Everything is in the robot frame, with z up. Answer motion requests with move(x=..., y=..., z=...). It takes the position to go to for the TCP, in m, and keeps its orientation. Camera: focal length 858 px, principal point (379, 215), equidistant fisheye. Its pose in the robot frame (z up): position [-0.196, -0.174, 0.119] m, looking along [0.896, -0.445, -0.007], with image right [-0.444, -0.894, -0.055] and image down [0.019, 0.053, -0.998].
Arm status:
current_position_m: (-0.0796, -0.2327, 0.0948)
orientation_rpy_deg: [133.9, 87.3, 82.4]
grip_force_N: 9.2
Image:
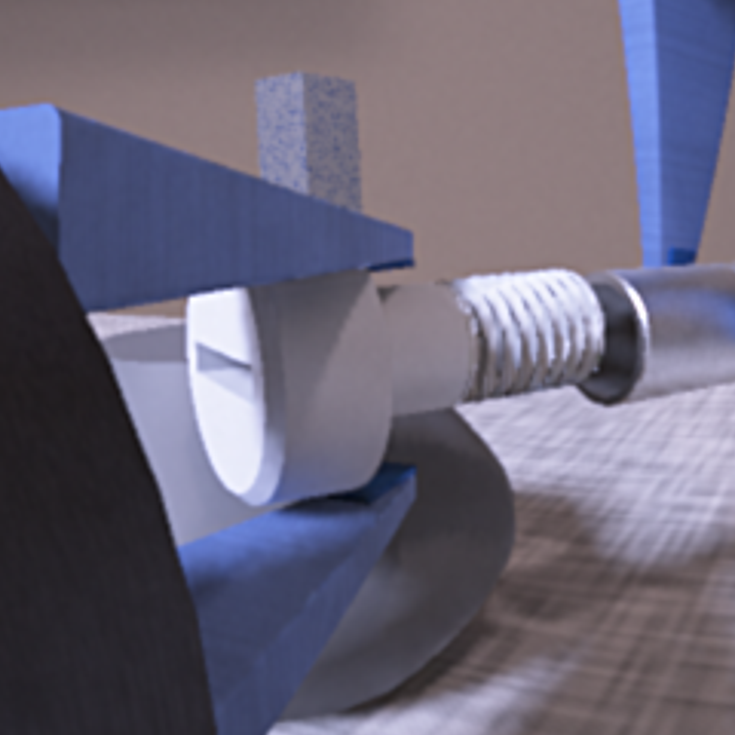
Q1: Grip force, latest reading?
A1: 9.2 N
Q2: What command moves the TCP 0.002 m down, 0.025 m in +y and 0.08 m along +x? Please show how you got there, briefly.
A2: Now at (-0.0796, -0.2327, 0.0948)
Move by (0.0800, 0.0250, -0.0020)
x: -0.0796 + 0.0800 = 0.0004
y: -0.2327 + 0.0250 = -0.2077
z: 0.0948 - 0.0020 = 0.0928
So: move(x=0.0004, y=-0.2077, z=0.0928)
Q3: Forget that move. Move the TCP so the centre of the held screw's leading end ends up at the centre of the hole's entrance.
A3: move(x=-0.0760, y=-0.2429, z=0.0910)
